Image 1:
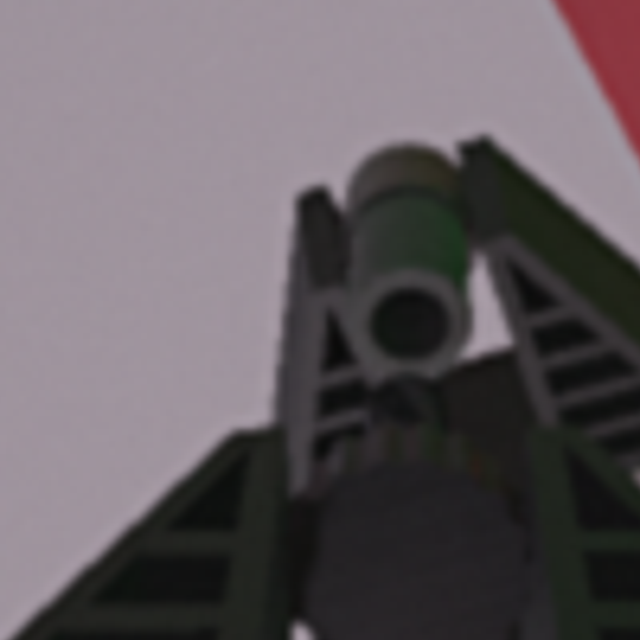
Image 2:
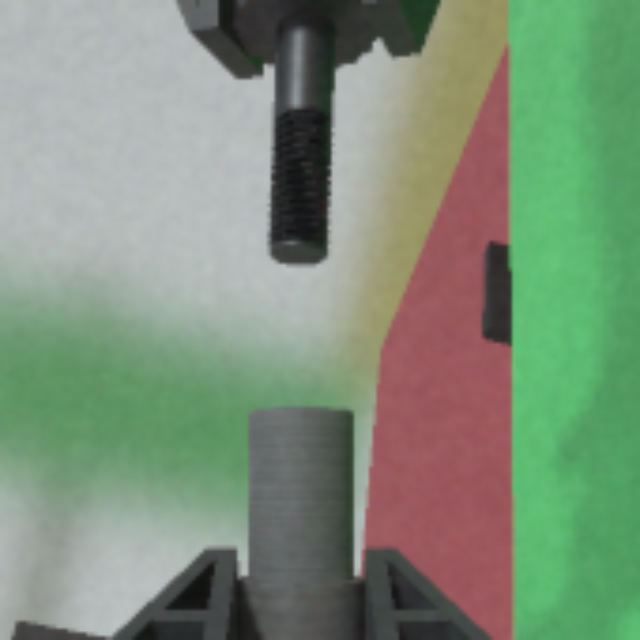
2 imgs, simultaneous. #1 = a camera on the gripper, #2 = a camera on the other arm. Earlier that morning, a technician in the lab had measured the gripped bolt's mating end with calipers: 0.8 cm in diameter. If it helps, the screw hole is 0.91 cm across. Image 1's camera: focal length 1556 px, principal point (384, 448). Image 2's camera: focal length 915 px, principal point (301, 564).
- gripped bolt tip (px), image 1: (406, 407)
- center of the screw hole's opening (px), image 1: (410, 324)
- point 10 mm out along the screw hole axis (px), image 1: (410, 364)
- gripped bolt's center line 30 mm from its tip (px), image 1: (407, 535)
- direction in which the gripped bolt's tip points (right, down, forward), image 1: [0.01, -0.36, 0.93]
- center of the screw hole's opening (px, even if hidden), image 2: (301, 411)
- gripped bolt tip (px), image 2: (298, 255)
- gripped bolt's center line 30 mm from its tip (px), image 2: (306, 28)
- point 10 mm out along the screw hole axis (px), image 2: (301, 333)
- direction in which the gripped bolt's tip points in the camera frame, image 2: [-0.04, 1.00, -0.04]
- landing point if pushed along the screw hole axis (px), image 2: (298, 411)
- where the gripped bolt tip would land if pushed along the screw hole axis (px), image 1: (406, 324)
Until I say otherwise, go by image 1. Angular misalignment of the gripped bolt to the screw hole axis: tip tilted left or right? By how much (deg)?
0°
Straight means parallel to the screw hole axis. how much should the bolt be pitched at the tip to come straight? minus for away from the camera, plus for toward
+7°
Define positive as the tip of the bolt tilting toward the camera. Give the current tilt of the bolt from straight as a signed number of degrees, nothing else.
-7
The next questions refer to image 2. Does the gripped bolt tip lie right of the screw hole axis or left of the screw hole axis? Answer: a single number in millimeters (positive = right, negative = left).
0
